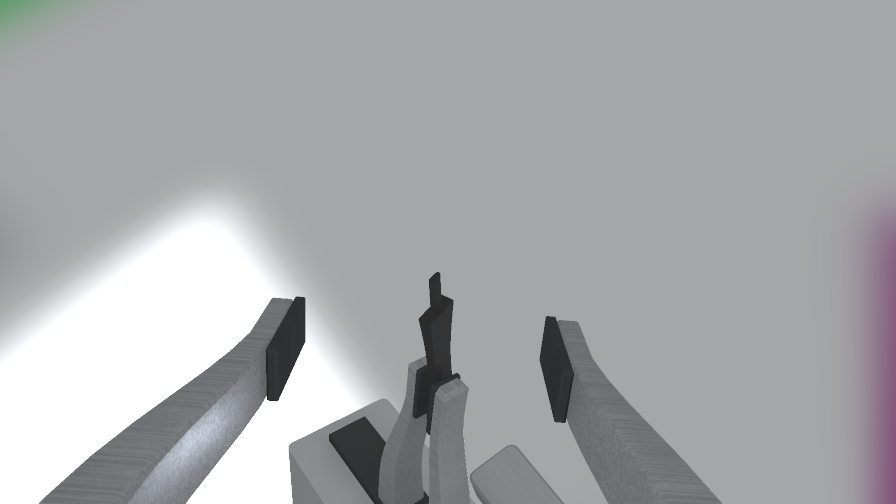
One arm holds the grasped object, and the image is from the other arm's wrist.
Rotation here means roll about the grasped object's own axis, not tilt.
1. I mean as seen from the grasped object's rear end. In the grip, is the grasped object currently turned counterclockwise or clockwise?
Clockwise

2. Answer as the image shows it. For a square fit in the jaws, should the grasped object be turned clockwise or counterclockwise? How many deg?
17.7° clockwise

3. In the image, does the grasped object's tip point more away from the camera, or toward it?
Toward
